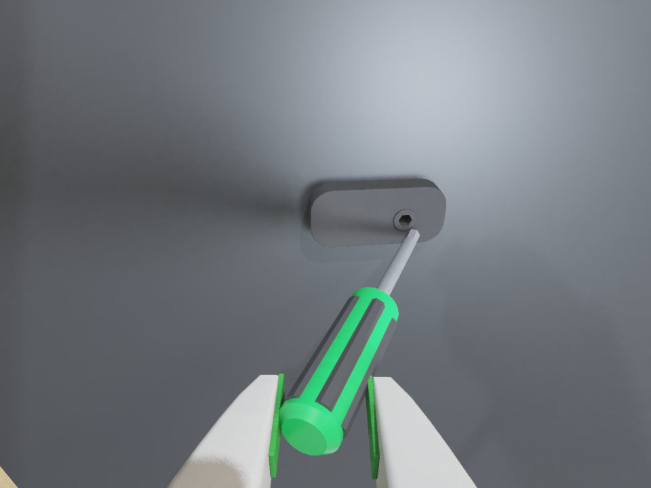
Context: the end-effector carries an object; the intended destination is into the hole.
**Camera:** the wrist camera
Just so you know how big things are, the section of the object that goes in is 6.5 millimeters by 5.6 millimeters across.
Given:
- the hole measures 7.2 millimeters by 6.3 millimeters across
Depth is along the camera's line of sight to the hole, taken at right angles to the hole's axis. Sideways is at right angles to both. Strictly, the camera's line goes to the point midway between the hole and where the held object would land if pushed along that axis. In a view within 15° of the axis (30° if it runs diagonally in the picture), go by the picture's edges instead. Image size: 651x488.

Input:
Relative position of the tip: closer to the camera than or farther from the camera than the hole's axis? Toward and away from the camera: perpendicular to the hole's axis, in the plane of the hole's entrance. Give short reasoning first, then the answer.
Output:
Tip at (414, 234), hole at (405, 220)
Gap along the axis ≈ 1.5 mm
Pushed straight in, it lands at (413, 232)
Its miss has a component of 14.6 px farther from the camera
Scale that way ≈ 1.61 px/mm
Offset = 14.6 / 1.61 = 9.1 mm
=> farther
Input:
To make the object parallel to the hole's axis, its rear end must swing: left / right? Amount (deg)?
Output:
right, 25°
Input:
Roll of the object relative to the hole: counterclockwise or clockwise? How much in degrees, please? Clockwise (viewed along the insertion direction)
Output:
0°
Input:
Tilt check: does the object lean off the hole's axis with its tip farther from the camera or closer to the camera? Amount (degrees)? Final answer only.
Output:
farther, 16°
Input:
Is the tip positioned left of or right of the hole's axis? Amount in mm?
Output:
right, 0.5 mm
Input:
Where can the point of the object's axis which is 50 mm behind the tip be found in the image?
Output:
(387, 283)
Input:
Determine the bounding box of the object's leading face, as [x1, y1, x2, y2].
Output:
[408, 228, 419, 239]
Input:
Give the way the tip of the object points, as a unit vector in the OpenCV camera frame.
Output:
[0.39, -0.46, 0.80]
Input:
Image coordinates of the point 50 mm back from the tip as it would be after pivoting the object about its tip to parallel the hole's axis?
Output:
(445, 289)
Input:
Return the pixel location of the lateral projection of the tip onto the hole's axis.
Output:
(406, 221)
